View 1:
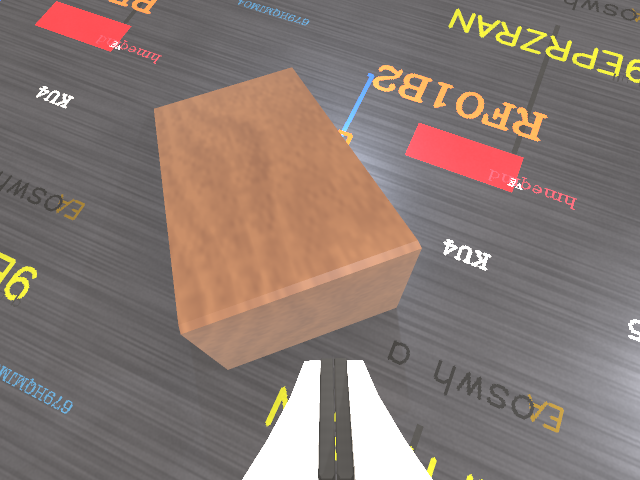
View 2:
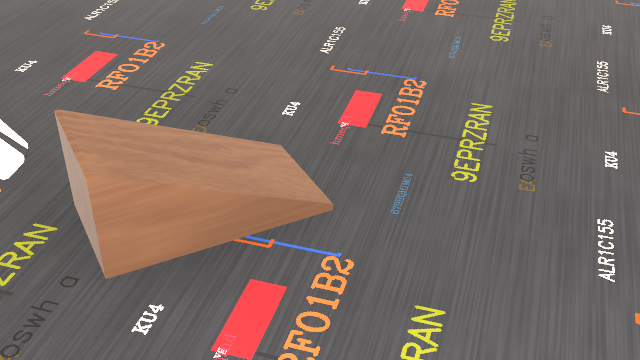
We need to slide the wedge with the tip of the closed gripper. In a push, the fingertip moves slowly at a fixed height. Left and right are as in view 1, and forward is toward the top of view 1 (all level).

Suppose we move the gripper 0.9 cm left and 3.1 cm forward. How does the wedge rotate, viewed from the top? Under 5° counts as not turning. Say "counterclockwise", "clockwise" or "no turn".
no turn

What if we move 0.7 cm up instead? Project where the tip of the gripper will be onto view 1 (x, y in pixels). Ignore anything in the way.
(333, 376)
